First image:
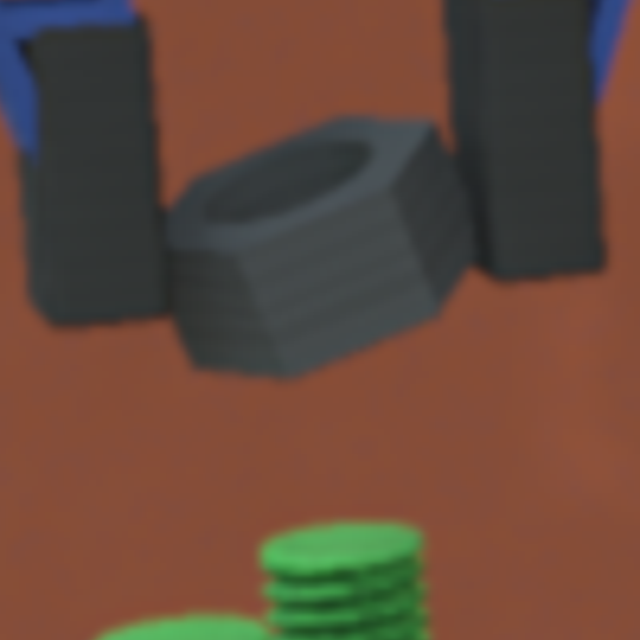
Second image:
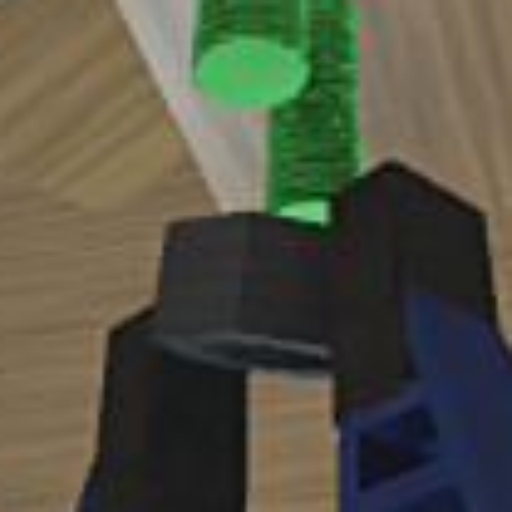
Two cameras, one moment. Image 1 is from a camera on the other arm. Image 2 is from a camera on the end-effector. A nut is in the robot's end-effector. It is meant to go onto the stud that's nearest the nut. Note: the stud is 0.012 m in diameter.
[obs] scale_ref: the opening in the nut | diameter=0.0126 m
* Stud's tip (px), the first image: [342, 541]
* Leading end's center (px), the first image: [341, 309]
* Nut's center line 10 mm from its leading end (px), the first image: [289, 184]
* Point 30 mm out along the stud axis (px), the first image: [312, 126]
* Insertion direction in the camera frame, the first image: [0.05, 0.99, 0.13]
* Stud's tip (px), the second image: [249, 75]
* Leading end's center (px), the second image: [285, 243]
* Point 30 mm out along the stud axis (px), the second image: [243, 353]
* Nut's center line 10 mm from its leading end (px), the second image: [271, 355]
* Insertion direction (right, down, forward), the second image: [0.00, -0.70, 0.72]
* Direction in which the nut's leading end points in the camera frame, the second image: [0.12, -0.89, 0.44]
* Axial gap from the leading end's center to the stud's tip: 17.5 mm
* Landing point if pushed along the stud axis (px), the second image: [285, 94]
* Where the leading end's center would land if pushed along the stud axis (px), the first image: [358, 553]
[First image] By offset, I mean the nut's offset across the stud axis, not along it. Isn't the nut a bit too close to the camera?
Yes
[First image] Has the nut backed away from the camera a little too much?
No
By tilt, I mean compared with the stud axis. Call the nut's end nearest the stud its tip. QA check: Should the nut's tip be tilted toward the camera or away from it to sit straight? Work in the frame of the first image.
The tip should be tilted 11.6° toward the camera.
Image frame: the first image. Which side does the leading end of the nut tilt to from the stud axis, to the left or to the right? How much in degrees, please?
Right, 17.2 deg
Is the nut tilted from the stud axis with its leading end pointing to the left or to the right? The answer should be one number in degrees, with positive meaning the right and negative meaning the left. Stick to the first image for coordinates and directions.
17.2
